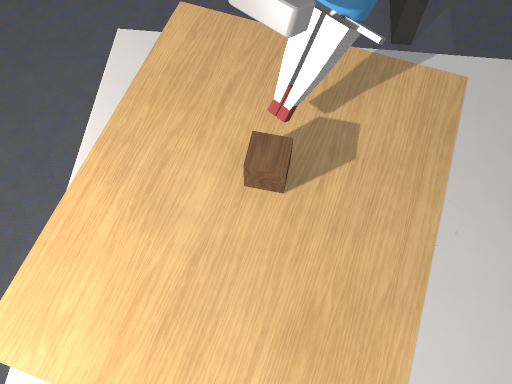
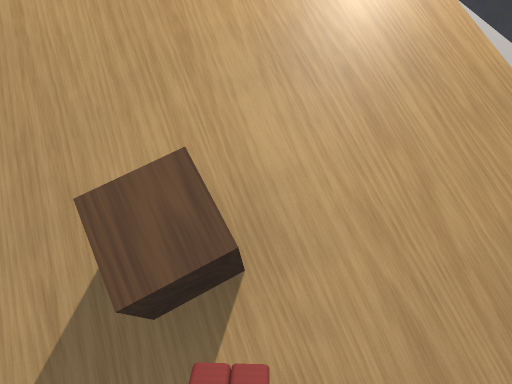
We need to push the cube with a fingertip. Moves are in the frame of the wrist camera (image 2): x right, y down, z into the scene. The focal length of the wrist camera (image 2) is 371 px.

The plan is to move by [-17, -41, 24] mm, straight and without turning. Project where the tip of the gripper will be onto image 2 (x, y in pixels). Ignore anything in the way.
[187, 231]

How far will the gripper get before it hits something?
About 24 mm

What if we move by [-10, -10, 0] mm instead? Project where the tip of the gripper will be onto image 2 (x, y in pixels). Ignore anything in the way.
[197, 344]

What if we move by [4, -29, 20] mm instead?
[245, 267]
